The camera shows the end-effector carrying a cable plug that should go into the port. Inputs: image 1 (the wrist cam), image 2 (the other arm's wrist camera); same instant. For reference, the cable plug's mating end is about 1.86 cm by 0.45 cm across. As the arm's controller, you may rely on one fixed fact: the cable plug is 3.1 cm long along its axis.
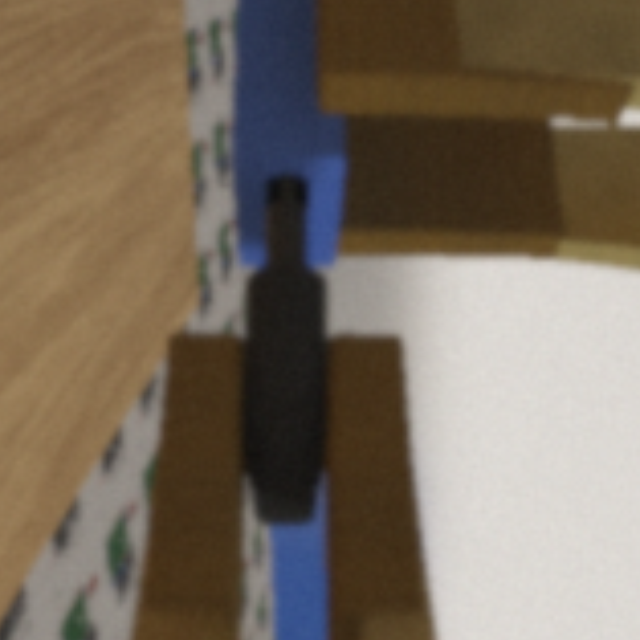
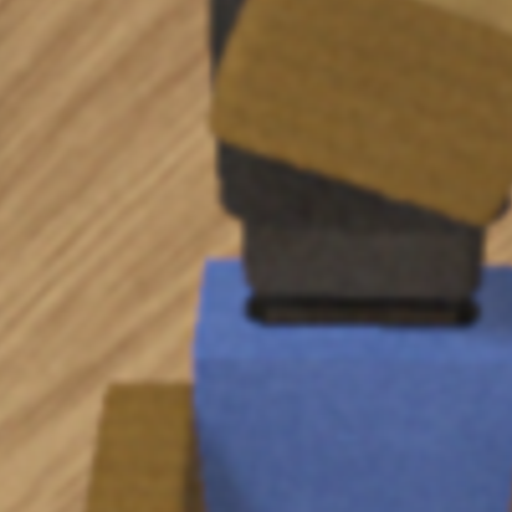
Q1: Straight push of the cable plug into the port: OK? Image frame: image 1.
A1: Yes. It's lined up and straight, so push it straight in.
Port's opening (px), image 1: [287, 216]
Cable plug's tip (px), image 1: [286, 240]
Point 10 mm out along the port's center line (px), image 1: [286, 295]
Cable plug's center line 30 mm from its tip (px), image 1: [284, 498]
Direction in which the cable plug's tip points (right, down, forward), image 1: [0.00, -0.97, 0.23]
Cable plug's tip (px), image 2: [362, 279]
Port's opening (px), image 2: [361, 308]
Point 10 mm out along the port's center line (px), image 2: [364, 209]
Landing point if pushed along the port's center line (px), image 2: [361, 308]
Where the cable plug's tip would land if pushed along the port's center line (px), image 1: [287, 216]
